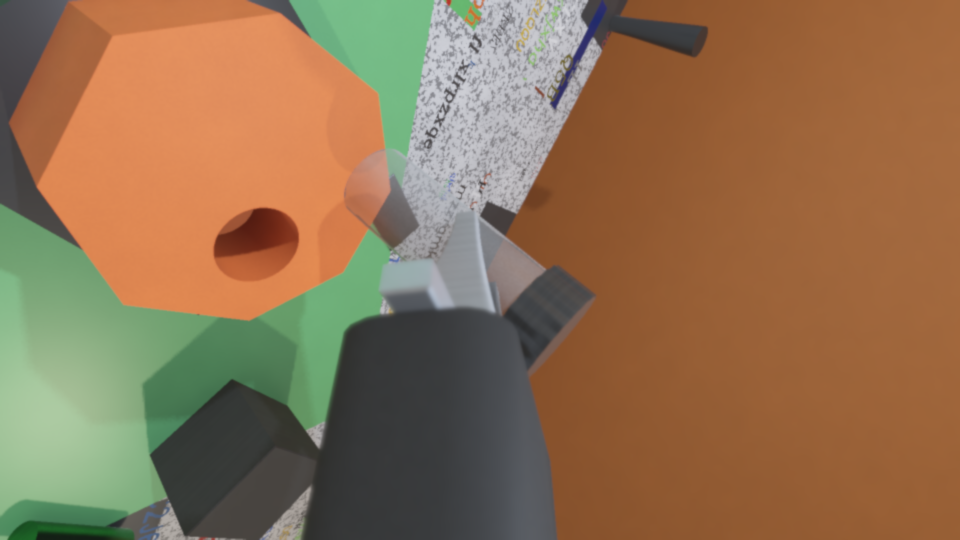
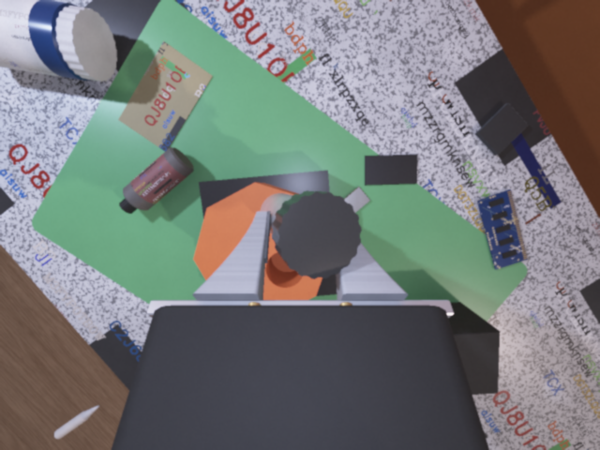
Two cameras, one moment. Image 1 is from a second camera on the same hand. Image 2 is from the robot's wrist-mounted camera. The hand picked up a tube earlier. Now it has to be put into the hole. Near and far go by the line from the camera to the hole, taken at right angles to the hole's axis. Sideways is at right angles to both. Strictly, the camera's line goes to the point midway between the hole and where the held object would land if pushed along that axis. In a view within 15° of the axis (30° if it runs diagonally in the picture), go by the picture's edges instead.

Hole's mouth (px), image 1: [259, 245]
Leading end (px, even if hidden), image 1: [374, 181]
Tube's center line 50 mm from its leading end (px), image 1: [474, 267]
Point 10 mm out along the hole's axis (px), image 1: [272, 259]
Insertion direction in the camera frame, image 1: [-0.70, -0.48, 0.52]
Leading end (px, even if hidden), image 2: [280, 213]
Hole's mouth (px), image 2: [285, 269]
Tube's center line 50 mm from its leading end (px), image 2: [298, 223]
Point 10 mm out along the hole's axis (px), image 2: [284, 273]
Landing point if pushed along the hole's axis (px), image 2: [281, 211]
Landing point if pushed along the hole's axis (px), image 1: [354, 168]
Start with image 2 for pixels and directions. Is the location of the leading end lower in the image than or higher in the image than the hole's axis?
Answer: Higher
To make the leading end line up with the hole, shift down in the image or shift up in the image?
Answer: Down
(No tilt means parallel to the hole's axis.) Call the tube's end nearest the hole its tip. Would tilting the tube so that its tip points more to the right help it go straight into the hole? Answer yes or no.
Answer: yes
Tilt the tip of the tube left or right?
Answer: Right
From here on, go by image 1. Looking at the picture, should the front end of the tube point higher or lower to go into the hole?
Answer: lower
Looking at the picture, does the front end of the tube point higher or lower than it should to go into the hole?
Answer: higher
